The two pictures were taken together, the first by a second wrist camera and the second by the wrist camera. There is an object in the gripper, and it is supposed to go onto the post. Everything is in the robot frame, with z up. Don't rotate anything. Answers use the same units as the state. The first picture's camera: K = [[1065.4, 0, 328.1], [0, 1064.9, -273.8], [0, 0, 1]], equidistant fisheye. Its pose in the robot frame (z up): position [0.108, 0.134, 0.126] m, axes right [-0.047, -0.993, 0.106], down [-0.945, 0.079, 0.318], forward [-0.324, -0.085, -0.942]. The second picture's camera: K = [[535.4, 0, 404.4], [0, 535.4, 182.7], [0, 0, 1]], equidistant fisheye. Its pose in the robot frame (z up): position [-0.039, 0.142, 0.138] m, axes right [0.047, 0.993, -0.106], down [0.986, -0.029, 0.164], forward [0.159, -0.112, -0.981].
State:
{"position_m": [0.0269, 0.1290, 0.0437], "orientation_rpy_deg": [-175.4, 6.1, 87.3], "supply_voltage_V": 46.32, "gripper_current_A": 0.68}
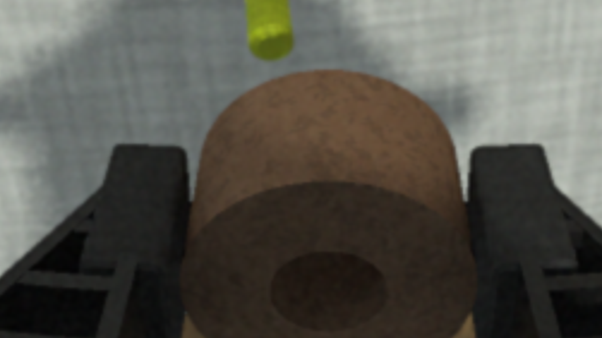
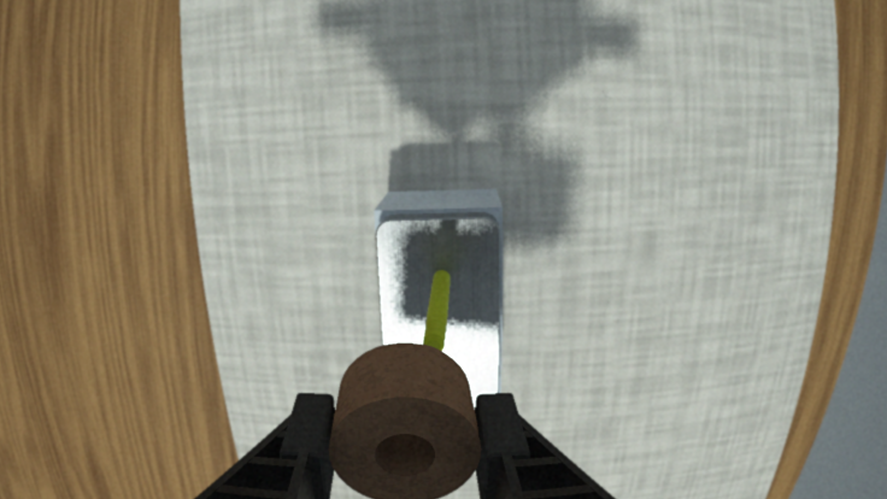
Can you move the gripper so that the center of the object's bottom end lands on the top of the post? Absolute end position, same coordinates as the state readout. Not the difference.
[0.0270, 0.1338, 0.0185]
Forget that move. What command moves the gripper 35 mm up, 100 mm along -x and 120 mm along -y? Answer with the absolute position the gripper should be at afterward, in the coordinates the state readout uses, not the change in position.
[-0.0731, 0.0090, 0.0787]
